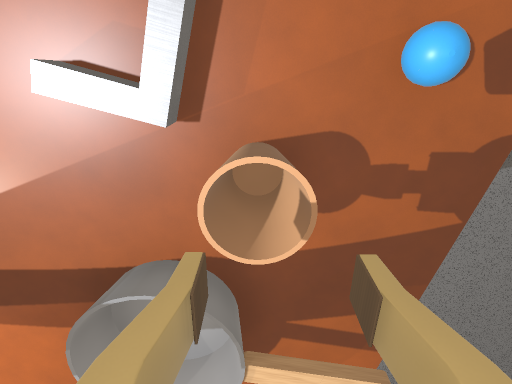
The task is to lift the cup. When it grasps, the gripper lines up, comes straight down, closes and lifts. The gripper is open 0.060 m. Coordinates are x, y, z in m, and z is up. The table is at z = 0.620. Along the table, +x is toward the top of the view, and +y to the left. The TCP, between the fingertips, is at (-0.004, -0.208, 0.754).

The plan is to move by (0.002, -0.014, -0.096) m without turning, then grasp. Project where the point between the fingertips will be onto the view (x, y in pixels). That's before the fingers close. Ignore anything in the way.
(290, 187)

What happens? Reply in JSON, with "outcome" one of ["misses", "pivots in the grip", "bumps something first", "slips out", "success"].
{"outcome": "success"}

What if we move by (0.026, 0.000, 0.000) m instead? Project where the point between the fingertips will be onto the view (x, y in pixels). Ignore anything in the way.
(281, 220)

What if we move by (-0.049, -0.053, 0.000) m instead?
(389, 359)

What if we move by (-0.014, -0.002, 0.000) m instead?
(284, 302)

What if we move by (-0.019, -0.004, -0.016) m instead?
(284, 286)

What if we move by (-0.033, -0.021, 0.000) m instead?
(322, 334)

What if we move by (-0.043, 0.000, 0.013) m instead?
(278, 377)

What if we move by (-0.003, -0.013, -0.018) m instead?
(305, 257)
